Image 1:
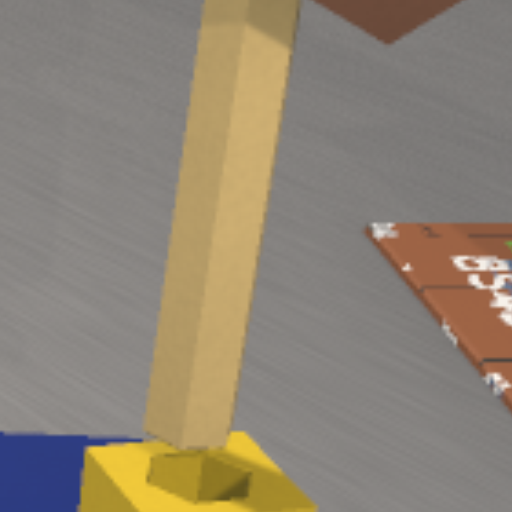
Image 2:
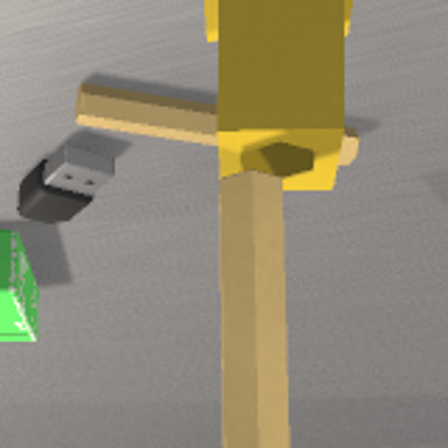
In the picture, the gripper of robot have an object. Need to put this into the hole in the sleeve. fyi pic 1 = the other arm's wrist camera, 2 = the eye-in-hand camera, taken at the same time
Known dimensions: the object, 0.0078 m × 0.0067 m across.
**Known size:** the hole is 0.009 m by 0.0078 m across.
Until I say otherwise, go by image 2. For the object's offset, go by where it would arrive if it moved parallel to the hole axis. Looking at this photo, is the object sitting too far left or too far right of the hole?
It's sitting too far left.
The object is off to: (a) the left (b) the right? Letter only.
a
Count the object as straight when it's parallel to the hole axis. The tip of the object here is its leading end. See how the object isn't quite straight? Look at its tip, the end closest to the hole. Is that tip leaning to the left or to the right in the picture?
Left
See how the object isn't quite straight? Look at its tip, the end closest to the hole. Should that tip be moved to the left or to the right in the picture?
Right
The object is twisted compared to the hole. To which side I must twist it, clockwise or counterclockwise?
Counterclockwise
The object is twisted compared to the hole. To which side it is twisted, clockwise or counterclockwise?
Clockwise
